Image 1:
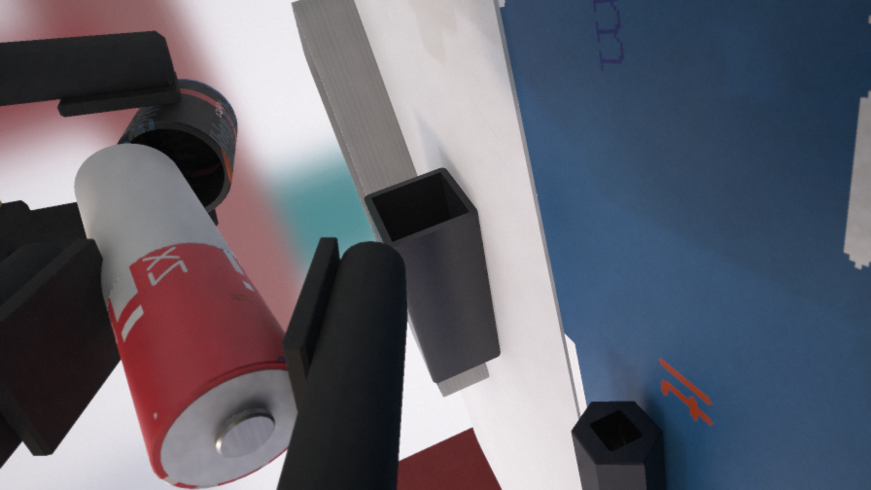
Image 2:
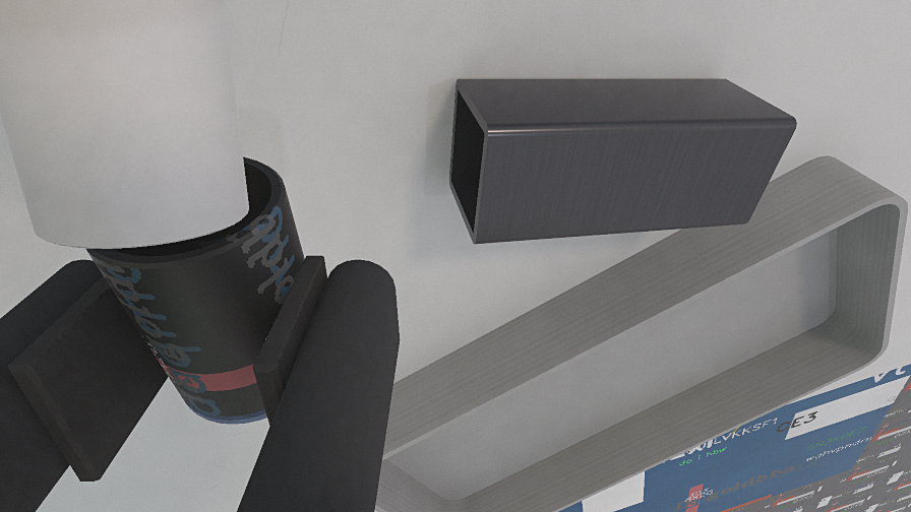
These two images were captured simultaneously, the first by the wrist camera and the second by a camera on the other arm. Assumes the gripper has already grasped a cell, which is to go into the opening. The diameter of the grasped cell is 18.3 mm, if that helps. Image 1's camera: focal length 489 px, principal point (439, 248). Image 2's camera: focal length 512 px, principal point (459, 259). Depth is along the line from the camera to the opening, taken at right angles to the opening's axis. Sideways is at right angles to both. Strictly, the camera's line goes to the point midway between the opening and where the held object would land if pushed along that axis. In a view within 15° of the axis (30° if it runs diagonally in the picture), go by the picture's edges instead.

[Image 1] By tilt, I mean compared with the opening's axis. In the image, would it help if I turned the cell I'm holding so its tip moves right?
Yes

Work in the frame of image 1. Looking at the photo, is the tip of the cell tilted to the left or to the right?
To the left.

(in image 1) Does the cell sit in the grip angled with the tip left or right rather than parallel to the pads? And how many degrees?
36° left

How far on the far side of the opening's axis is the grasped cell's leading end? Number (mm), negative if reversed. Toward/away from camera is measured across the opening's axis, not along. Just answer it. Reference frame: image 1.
4.5

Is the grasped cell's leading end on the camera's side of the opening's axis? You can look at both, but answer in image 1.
No

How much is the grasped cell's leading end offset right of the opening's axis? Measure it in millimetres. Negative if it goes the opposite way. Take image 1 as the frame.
-5.9

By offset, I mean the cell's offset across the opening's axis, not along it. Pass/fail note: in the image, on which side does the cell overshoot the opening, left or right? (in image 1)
Left
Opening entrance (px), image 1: (174, 173)
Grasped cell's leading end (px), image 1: (131, 187)
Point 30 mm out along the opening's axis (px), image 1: (146, 255)
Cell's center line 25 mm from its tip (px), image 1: (161, 250)
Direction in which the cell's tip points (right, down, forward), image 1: [-0.59, -0.49, 0.64]
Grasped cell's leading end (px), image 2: (151, 218)
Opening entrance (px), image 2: (186, 201)
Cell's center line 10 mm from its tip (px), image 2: (131, 115)
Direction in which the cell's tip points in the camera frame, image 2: [-0.04, 0.93, 0.38]
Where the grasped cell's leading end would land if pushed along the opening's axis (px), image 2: (163, 243)
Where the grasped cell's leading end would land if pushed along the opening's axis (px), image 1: (135, 180)

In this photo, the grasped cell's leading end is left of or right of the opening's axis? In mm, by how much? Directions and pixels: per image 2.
3.8 mm left
